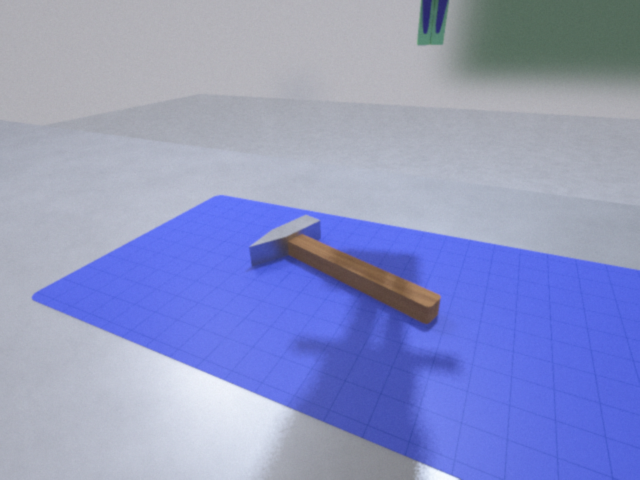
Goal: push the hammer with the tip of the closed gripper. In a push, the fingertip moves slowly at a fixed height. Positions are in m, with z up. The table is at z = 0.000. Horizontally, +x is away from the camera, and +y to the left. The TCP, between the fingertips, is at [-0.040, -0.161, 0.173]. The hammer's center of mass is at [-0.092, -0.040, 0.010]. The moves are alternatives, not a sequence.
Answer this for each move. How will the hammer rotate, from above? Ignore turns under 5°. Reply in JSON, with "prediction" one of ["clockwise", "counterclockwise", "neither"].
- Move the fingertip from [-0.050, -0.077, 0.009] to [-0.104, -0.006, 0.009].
{"prediction": "counterclockwise"}
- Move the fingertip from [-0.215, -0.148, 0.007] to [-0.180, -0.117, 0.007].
{"prediction": "neither"}
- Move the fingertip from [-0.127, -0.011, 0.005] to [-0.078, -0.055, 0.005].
{"prediction": "counterclockwise"}
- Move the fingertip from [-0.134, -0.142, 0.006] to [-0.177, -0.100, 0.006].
{"prediction": "clockwise"}
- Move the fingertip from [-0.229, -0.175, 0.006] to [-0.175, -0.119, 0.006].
{"prediction": "neither"}
